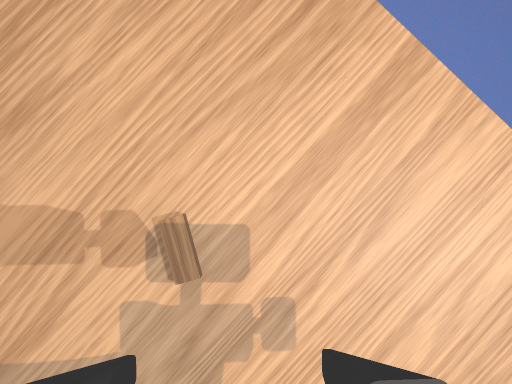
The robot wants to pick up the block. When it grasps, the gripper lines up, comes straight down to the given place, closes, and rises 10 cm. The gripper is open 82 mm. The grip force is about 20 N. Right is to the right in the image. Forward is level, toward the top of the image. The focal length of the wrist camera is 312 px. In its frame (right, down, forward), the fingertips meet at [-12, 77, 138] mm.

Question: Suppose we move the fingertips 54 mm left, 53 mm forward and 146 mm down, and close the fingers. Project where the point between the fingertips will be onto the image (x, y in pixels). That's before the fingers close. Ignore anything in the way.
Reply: [179, 218]

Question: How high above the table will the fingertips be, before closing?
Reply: 16 mm

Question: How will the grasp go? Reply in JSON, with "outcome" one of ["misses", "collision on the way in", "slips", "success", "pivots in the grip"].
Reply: {"outcome": "misses"}

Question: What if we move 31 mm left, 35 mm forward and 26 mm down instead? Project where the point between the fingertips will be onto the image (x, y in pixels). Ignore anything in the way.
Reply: [173, 270]

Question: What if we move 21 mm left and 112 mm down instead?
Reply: [212, 288]

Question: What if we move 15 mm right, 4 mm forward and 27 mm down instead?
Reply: [261, 328]

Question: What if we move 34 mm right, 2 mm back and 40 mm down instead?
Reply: [293, 329]

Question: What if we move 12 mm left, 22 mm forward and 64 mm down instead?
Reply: [217, 276]

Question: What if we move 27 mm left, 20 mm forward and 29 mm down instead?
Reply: [182, 299]
